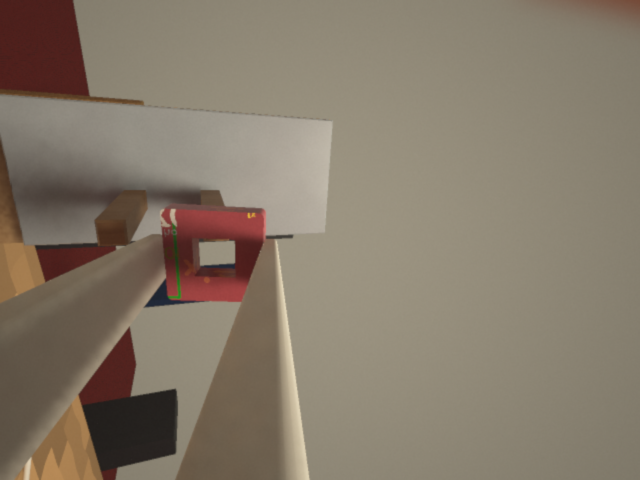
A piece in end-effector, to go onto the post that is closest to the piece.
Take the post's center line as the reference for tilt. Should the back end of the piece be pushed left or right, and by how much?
Right, 16°
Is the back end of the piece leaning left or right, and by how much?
Left, 16°
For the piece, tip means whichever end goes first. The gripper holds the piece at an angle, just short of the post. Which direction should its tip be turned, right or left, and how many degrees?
Left, 16 degrees
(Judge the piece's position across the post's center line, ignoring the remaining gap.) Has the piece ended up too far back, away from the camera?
Yes
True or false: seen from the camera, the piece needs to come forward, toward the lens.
True
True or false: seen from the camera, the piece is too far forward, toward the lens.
False
